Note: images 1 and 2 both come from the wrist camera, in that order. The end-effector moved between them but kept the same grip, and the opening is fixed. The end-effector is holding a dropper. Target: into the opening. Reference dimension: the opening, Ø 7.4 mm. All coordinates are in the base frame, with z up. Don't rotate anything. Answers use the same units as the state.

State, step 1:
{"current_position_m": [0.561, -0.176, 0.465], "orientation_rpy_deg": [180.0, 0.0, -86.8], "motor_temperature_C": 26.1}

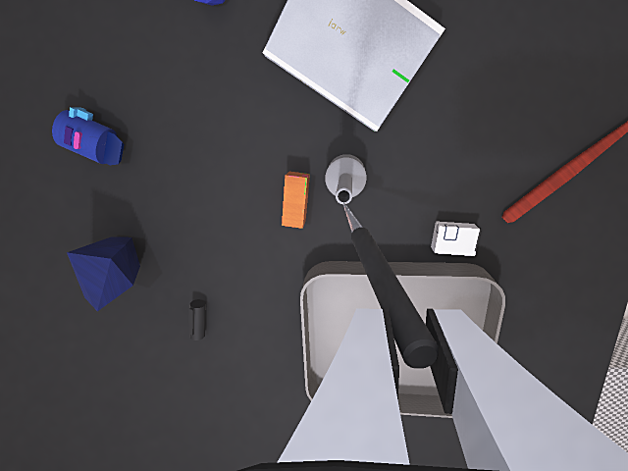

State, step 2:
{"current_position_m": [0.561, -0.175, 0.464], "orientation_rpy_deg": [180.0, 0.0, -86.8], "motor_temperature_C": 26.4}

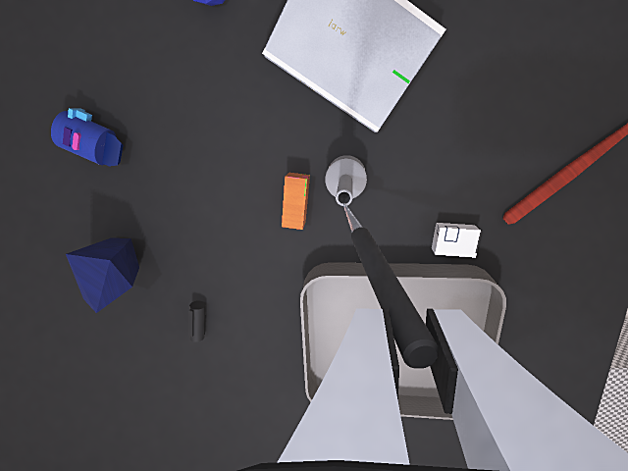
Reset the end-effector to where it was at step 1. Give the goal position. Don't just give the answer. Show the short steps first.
Now at [0.561, -0.175, 0.464]
Move by [0.000, -0.001, 0.001]
x: 0.561 + 0.000 = 0.561
y: -0.175 - 0.001 = -0.176
z: 0.464 + 0.001 = 0.465
Final answer: [0.561, -0.176, 0.465]
